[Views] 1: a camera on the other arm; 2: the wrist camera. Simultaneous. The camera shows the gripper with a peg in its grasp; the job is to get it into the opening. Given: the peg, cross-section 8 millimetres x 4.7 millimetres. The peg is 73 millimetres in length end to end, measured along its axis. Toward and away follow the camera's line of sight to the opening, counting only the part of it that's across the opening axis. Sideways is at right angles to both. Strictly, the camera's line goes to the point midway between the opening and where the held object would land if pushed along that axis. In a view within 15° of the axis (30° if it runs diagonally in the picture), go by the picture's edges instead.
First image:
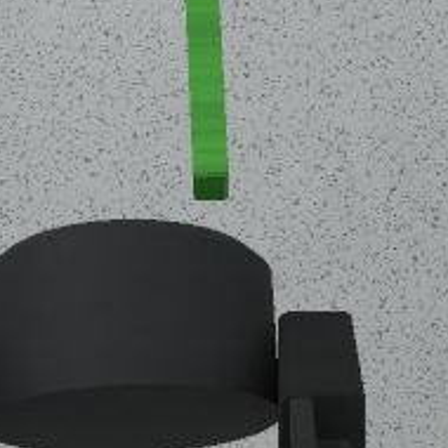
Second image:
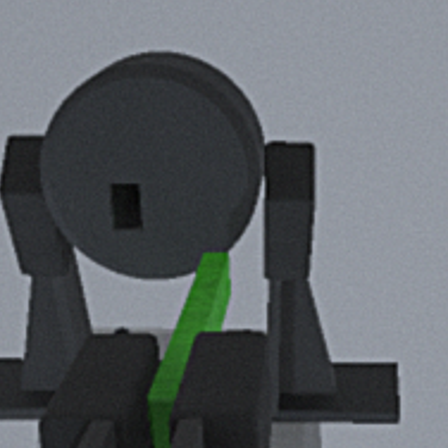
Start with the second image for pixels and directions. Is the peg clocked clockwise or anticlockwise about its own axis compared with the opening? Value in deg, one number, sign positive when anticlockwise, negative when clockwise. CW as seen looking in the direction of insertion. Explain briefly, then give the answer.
Across its leading end, its midline runs from [207, 272] to [228, 272]
Matched to the opening, that would run from [207, 273] to [228, 272]
So it's rolled about 0°
Answer: 0

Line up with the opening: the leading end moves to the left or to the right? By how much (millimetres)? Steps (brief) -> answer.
Leading end at [217, 272], opening at [126, 206]
Gap along the axis ≈ 4.2 mm
Pushed straight in, it lands at [219, 266]
Its miss has a component of 109.8 px to the right
Scale that way ≈ 5.35 px/mm
Offset = 109.8 / 5.35 = 20.5 mm
Answer: 20.5 mm left

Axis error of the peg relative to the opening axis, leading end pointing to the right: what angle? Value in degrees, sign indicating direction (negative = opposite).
0

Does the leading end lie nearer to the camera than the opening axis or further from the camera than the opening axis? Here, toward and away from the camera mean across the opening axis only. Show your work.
The second image: leading end at [217, 272], opening at [126, 206]
The first image: leading end at [211, 189], opening at [93, 257]
Let g be the gap along the axis, d the offset away from the second image's camera, and s the offset to the right in the second image
s ≈ 20.5 mm
In the second image it looks 0.5 mm out along the axis: 0.28 g + 0.95 d - 0.16 s = 0.5
In the first image it looks 8.9 mm out along the axis: 0.93 g + 0.3 d + 0.2 s = 8.9
Solving: g = 4.3 mm, d = 2.7 mm
Answer: further
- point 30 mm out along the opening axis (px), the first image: [91, 69]
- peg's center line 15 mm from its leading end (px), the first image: [206, 90]
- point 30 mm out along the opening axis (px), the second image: [97, 249]
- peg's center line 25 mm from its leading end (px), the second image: [204, 312]
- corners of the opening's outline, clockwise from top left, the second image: [110, 184], [138, 183], [142, 228], [114, 229]
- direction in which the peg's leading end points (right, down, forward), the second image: [-0.01, -0.31, 0.95]
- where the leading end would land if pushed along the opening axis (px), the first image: [212, 218]

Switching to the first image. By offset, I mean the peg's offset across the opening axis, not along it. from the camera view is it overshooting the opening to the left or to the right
to the right
